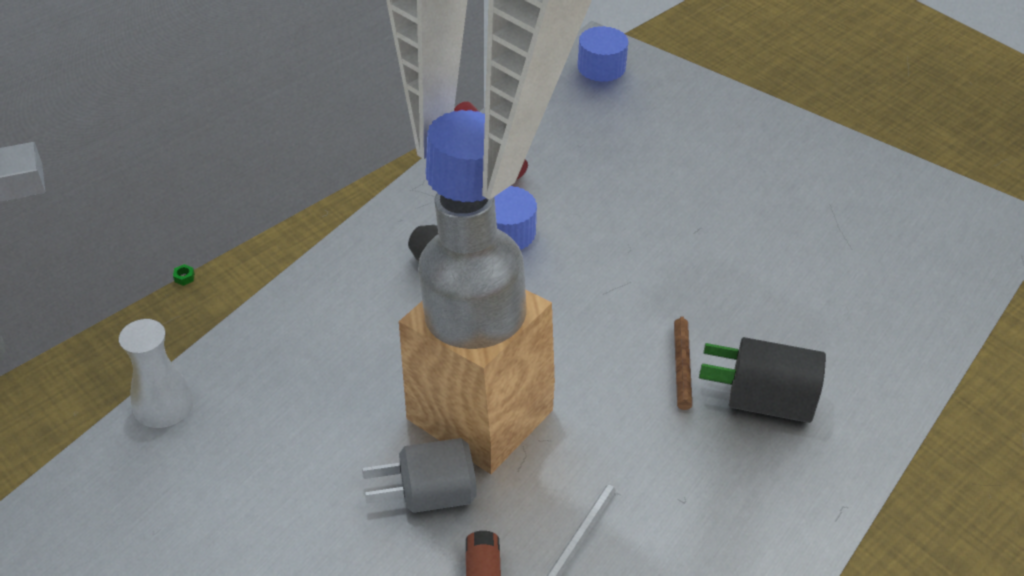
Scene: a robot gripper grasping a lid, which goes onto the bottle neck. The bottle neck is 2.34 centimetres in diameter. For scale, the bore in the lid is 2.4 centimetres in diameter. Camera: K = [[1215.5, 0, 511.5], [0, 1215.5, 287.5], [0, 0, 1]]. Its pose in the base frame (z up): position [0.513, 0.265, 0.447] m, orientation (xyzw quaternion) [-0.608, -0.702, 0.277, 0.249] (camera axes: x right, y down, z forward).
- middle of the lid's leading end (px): (465, 176)
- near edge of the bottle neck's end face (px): (466, 216)
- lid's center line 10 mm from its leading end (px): (466, 155)
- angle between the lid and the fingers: 0°
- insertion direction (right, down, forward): [0.05, 0.72, 0.69]
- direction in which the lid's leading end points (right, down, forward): [-0.09, 0.72, 0.69]
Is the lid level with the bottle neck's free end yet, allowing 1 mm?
no
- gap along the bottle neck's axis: 14.1 mm
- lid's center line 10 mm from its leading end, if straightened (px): (463, 155)
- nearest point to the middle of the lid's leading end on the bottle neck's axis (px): (461, 169)
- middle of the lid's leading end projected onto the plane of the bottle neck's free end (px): (468, 205)
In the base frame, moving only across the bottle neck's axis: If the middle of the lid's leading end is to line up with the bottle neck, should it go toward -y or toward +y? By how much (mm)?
2.1 mm -y
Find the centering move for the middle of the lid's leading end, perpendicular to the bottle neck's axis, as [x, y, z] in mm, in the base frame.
[-4.3, -2.1, -0.3]
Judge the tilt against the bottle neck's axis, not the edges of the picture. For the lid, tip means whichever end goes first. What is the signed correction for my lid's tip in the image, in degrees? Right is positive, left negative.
8°
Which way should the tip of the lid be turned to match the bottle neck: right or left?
Right
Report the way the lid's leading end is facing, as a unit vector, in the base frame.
[0.05, -0.07, -1.00]
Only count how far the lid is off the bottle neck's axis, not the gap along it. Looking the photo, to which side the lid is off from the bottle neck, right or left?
Right
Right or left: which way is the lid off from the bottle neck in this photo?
It's off to the right.
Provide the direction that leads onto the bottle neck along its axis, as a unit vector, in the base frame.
[0.04, 0.07, -1.00]
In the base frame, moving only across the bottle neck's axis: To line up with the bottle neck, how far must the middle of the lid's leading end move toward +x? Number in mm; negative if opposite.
-4.3
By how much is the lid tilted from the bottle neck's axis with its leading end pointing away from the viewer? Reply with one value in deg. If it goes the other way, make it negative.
1
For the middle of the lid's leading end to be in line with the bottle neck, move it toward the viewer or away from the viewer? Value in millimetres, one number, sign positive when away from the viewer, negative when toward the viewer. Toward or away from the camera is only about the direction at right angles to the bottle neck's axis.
4.7
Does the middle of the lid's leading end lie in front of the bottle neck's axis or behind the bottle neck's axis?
in front
